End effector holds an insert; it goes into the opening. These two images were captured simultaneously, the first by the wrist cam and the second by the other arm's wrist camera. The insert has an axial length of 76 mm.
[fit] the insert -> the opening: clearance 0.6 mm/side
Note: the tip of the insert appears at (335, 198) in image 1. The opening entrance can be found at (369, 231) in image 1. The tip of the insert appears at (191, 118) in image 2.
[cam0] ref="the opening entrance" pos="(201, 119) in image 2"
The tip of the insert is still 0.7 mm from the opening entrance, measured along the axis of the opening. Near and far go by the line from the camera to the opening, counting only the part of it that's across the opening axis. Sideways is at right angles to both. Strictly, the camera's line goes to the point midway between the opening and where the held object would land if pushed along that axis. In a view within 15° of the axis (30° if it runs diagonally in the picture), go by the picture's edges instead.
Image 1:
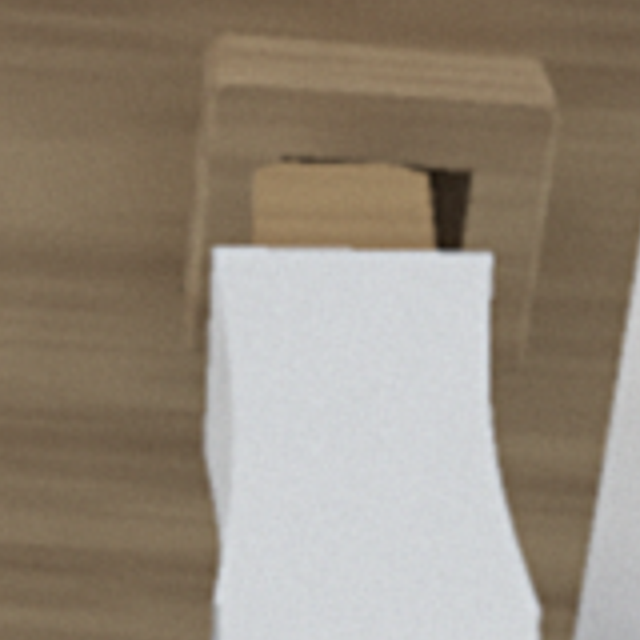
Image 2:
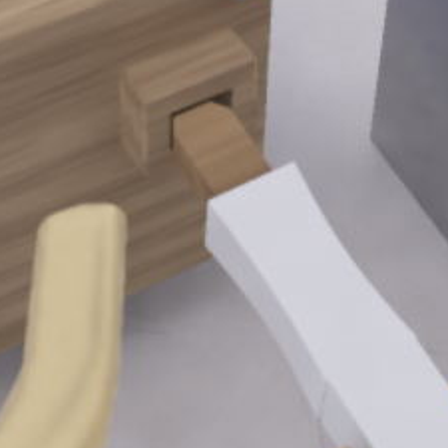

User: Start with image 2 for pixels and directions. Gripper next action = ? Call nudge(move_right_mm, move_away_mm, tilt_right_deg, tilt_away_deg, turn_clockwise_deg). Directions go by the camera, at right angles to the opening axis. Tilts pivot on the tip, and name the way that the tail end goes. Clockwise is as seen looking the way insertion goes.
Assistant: nudge(1.1, 2.7, 4, -7, 4)

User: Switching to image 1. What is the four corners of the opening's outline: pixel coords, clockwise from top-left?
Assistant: (282, 156), (473, 170), (454, 304), (267, 290)

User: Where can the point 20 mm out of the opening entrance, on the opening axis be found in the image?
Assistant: (395, 370)

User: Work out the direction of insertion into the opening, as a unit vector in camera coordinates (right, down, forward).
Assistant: [0.03, -0.49, 0.87]

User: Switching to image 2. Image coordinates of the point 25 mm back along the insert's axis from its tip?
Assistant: (279, 249)

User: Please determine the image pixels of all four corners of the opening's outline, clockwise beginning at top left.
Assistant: (170, 113), (232, 87), (231, 124), (170, 150)

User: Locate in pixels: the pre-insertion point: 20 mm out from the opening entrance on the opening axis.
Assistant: (273, 209)

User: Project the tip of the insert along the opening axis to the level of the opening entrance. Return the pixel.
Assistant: (188, 115)

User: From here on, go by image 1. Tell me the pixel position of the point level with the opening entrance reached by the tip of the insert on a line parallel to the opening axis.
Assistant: (335, 194)
